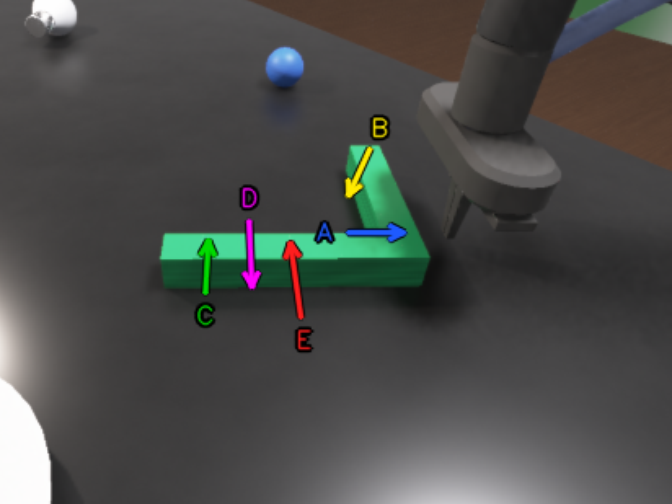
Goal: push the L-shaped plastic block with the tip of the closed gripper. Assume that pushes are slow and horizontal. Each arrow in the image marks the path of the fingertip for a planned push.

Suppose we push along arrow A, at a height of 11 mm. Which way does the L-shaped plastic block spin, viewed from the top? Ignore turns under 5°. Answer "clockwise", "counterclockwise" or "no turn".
no turn

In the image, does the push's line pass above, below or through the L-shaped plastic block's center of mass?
Through it

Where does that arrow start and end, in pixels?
From [348, 232] to [403, 232]
